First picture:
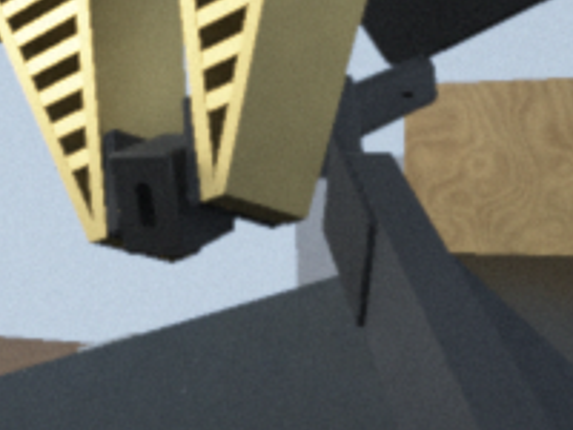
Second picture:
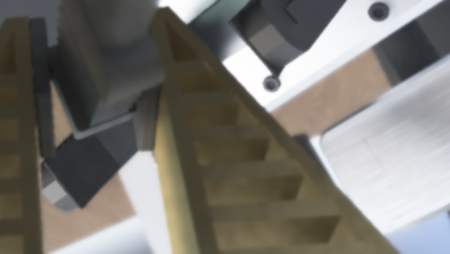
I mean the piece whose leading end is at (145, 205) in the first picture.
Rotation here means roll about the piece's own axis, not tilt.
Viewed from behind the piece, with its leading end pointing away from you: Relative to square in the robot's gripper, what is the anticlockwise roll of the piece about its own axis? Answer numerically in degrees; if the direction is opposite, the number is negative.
17
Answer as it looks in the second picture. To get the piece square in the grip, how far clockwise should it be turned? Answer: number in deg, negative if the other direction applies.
17
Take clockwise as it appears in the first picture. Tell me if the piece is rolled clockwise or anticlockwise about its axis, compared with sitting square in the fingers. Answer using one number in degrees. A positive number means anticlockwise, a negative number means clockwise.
-17
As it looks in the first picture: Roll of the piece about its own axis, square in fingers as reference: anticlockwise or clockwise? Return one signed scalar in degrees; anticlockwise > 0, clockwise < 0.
-17
